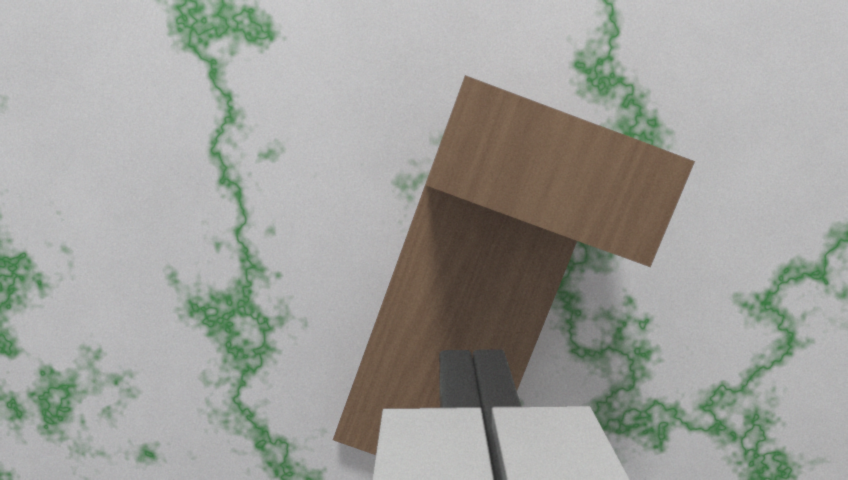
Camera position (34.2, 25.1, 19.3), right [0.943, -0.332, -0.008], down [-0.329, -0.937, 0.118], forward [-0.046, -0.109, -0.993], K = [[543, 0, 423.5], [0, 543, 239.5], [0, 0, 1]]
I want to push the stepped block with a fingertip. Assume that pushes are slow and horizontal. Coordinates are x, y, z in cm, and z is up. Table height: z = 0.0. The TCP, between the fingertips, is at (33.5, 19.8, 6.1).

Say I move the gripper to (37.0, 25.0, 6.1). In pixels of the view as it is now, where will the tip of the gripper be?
(540, 140)

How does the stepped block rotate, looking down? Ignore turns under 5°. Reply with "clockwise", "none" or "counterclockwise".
none

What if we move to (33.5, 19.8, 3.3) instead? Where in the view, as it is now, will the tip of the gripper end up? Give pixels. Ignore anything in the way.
(463, 348)

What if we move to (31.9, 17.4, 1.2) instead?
(440, 408)

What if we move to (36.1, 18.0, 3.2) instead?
(562, 374)

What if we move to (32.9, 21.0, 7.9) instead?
(433, 376)
